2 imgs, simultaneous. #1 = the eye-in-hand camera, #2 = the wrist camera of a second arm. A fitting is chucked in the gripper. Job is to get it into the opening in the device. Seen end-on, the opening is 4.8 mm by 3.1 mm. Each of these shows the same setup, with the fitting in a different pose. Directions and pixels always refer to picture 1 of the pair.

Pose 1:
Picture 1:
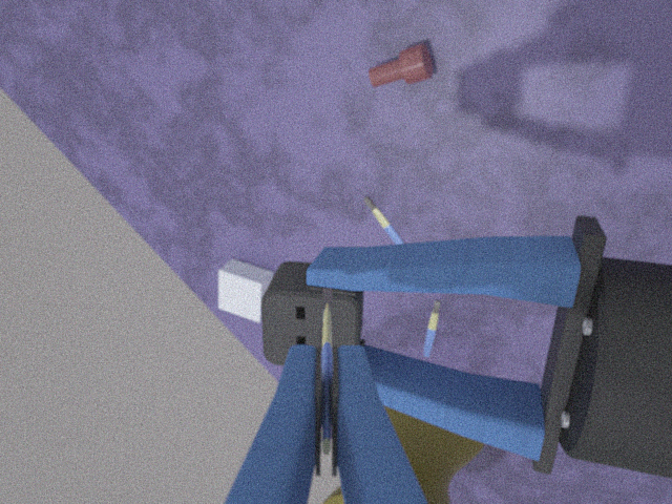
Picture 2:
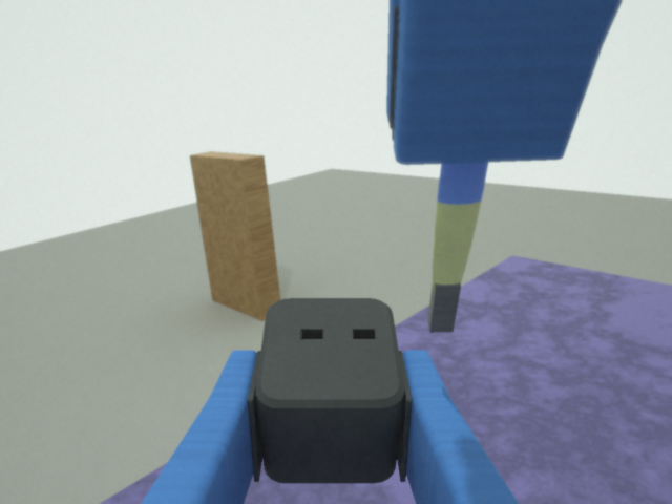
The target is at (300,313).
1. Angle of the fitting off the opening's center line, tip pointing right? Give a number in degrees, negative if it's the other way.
-8

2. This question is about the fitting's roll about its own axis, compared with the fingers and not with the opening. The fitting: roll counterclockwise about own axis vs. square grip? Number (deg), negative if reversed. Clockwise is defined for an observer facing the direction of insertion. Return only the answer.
0

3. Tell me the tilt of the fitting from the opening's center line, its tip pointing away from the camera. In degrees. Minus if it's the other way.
0

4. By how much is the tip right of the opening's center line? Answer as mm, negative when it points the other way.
6.3

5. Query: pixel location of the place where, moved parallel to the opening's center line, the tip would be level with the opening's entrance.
(331,278)

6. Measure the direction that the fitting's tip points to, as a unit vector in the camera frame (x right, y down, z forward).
[0.00, -0.42, 0.91]

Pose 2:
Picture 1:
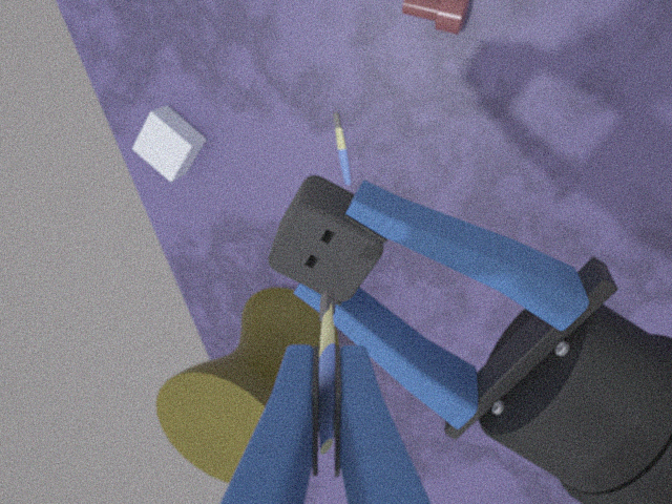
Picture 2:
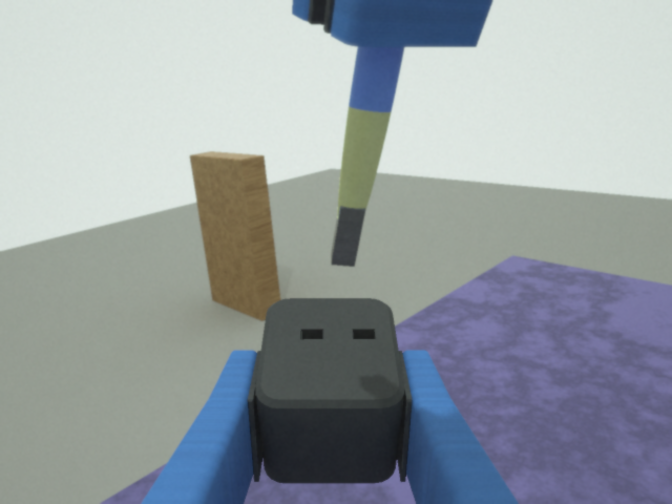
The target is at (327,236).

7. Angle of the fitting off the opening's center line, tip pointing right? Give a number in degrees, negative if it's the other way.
-4

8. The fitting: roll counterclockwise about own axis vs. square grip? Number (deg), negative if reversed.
-27

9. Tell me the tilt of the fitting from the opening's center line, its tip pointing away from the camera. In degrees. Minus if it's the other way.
7

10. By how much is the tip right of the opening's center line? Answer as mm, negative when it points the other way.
2.6

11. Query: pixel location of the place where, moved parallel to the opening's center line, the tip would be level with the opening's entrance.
(332,254)

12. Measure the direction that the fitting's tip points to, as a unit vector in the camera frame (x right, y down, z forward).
[0.00, -0.42, 0.91]

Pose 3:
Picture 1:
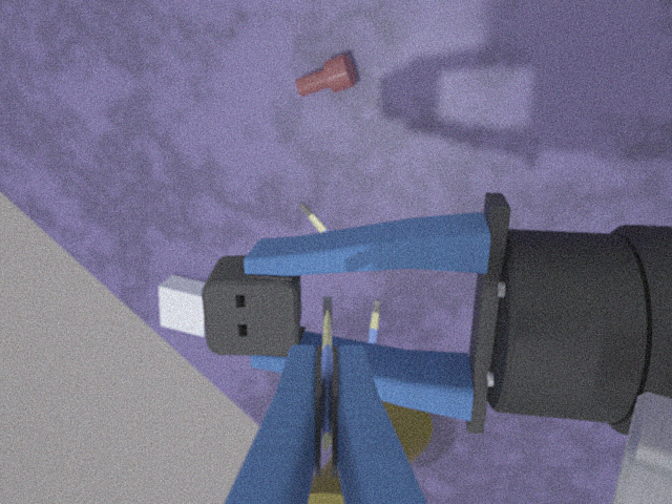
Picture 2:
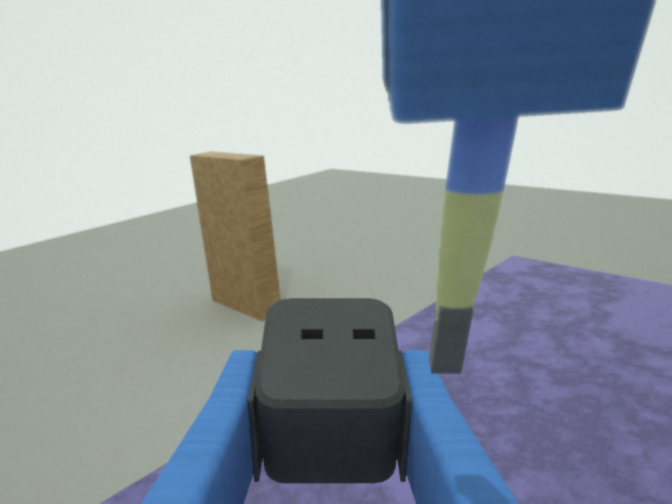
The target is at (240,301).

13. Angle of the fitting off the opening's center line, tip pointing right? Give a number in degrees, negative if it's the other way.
0

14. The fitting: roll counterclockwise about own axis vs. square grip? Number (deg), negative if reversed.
-1

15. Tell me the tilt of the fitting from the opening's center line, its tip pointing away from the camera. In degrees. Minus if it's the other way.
0

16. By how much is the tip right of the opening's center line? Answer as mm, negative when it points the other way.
27.9

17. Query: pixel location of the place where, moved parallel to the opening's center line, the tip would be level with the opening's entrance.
(327,275)

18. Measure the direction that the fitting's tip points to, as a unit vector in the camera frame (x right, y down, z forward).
[0.00, -0.36, 0.93]
